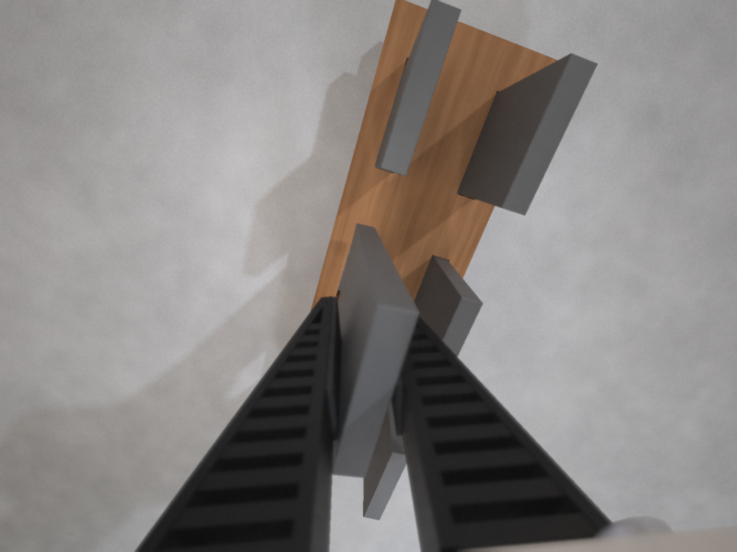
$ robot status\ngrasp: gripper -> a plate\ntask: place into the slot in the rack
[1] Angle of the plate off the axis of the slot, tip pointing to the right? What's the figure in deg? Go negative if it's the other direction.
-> -4
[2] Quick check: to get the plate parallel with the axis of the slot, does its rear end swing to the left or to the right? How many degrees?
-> 4° left
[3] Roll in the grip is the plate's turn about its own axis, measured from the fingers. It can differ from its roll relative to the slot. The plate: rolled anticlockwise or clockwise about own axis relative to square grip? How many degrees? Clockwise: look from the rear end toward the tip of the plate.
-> 16° clockwise
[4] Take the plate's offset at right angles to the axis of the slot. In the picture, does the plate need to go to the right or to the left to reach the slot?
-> It needs to go to the left.
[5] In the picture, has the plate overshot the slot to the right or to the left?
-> It has overshot to the right.
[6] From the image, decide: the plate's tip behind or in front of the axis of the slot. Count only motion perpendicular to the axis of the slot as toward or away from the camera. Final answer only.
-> in front
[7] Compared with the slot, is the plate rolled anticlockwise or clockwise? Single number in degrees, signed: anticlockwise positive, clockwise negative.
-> 3
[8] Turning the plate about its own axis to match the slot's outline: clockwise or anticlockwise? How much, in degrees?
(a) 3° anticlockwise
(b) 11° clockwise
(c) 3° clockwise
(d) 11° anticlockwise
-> c
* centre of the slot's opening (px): (351, 275)
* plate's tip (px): (354, 270)
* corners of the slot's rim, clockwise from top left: (355, 231), (373, 236), (348, 314), (331, 310)
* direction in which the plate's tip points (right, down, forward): [-0.08, -0.34, 0.94]
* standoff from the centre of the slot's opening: 11 mm
